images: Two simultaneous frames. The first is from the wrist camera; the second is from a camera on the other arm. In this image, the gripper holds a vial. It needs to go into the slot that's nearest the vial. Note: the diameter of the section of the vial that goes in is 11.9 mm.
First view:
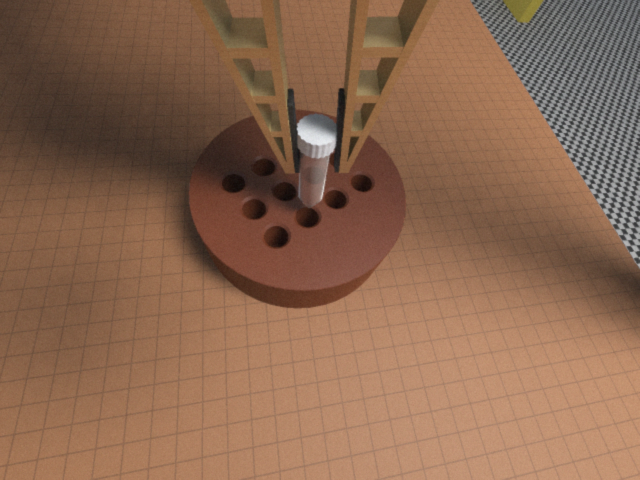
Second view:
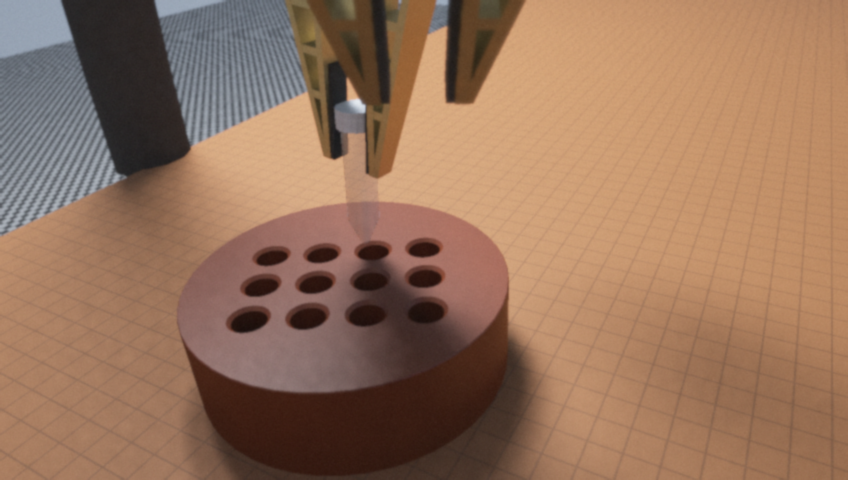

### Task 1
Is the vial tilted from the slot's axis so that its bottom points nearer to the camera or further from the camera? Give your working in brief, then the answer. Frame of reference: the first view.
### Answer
If it were straight, the vial would be seen about 33° from end-on
It's seen about 31° from end-on
Its back end leans 33 - 31 = 2° nearer to the camera, so its bottom points further from the camera
Answer: Further

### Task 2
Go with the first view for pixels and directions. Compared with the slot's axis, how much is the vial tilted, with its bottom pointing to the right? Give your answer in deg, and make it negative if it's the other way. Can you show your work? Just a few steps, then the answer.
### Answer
Bottom at (309, 205)
50 mm back along its center line: (316, 136)
If it were straight, that would be at (320, 133)
The difference has a component of 3.6 px to the left
At about 2.69 px/mm, that's 3.6 / 2.69 = 1.3 mm
Its back end leans asin(1.3 / 50) = 1° that way, so its bottom points to the right
Answer: +1

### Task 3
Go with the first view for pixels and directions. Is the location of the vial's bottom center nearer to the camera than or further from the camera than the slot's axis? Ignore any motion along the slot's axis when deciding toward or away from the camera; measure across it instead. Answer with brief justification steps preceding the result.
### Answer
The first view: bottom at (309, 205), slot at (307, 215)
The second view: bottom at (365, 241), slot at (373, 250)
Let g be the gap along the axis, d the offset away from the first view's camera, and s the offset to the right in the first view
s ≈ 0.1 mm
In the first view it looks 5.5 mm out along the axis: 0.51 g + 0.86 d = 5.5
In the second view it looks 3.5 mm out along the axis: 0.85 g - 0.32 d + 0.41 s = 3.5
Solving: g = 5.3 mm, d = 3.3 mm
Answer: Further
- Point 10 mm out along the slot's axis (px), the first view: (309, 205)
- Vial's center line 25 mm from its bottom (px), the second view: (361, 182)
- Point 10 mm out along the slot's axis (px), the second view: (370, 228)
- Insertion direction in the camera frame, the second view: [0.05, 0.86, 0.51]
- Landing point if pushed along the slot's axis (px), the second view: (366, 253)
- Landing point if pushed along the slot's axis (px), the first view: (308, 210)

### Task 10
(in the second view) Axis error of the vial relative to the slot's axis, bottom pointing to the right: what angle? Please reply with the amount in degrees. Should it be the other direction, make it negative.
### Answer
-3

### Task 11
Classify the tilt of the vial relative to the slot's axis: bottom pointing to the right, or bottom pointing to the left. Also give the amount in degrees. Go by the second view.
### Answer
Left, 3°
